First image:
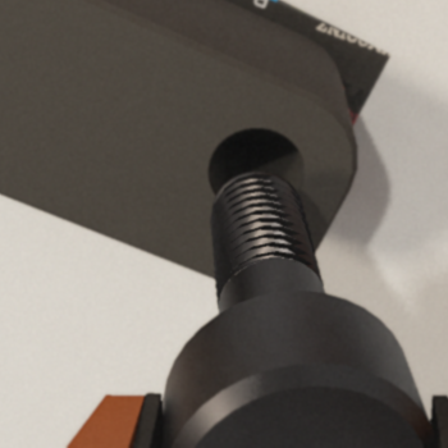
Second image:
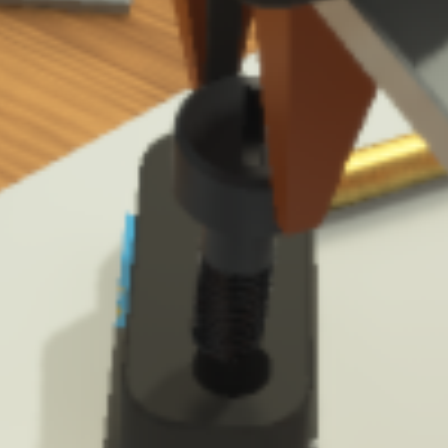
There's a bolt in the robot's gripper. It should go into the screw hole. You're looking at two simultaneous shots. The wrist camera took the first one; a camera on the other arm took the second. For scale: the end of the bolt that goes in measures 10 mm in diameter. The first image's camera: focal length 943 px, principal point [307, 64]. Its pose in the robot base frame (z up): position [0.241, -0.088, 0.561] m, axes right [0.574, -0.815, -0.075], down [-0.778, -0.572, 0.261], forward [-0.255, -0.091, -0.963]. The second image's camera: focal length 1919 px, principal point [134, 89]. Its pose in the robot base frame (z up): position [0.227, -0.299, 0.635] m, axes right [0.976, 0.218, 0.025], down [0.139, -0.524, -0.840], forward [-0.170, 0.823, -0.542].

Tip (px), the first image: [256, 210]
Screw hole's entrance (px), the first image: [256, 172]
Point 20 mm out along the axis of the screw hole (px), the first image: [255, 264]
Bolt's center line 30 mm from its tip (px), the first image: [287, 392]
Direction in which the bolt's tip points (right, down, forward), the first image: [-0.13, -0.32, 0.94]
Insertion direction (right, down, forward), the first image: [-0.05, -0.32, 0.95]
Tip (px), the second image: [226, 333]
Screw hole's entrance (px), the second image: [231, 366]
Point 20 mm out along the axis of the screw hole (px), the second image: [239, 264]
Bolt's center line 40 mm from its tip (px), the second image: [253, 127]
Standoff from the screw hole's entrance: 7.1 mm
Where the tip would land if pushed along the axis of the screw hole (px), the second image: [224, 368]
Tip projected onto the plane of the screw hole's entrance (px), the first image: [256, 181]

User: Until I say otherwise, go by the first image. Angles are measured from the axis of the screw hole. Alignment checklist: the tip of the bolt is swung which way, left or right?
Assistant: left

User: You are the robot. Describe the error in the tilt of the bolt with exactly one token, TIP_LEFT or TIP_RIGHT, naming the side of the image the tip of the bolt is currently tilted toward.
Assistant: TIP_LEFT

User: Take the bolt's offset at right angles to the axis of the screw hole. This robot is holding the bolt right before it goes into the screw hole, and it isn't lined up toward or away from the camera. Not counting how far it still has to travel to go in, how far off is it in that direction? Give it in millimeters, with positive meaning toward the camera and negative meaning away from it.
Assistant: -1.1 mm

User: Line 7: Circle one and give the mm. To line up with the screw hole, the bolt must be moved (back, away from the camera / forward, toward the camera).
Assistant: Forward, toward the camera, 1.1 mm

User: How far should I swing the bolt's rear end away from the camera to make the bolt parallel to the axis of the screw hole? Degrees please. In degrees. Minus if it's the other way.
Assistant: -0.1
